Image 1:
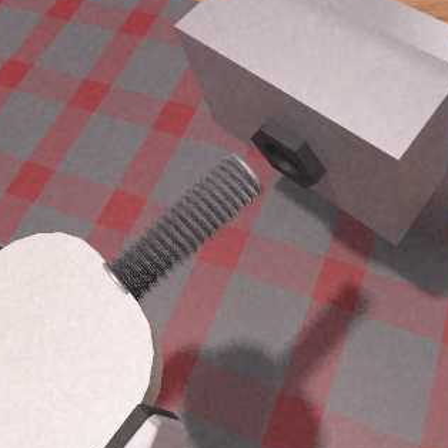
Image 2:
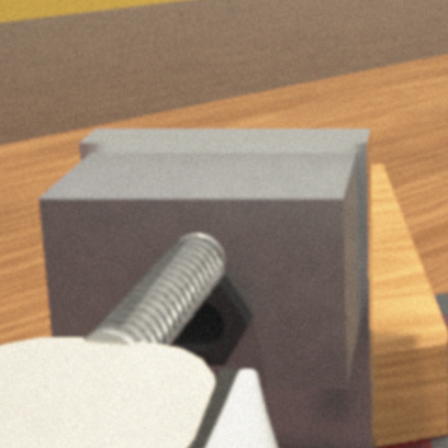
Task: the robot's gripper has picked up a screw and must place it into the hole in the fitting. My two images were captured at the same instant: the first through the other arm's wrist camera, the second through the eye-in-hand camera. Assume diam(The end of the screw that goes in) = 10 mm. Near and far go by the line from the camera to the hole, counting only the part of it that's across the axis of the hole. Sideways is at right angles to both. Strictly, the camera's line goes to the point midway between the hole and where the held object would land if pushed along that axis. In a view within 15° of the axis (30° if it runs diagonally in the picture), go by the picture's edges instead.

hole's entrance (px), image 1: (282, 160)
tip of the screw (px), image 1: (246, 172)
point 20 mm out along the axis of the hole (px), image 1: (223, 229)
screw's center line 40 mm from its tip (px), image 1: (58, 340)
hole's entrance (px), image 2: (196, 325)
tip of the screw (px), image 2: (200, 258)
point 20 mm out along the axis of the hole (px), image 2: (158, 398)
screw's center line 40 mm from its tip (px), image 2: (59, 424)
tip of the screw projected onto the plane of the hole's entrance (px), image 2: (221, 222)
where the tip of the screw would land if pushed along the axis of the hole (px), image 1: (290, 122)

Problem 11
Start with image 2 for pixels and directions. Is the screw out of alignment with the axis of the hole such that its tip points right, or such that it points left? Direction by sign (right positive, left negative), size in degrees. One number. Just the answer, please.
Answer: 6.5

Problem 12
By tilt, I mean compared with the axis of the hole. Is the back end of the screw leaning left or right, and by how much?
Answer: Left, 6.5°

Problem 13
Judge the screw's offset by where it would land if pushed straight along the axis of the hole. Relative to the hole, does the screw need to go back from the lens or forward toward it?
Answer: Back from the lens, 21.5 mm.
